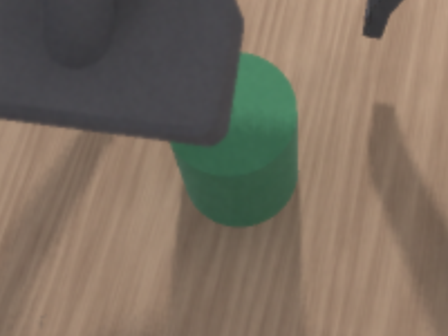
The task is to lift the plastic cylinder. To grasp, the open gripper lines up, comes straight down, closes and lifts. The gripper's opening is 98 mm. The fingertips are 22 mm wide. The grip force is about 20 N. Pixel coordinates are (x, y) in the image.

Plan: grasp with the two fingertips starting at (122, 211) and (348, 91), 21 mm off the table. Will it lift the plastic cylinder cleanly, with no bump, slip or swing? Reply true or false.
true
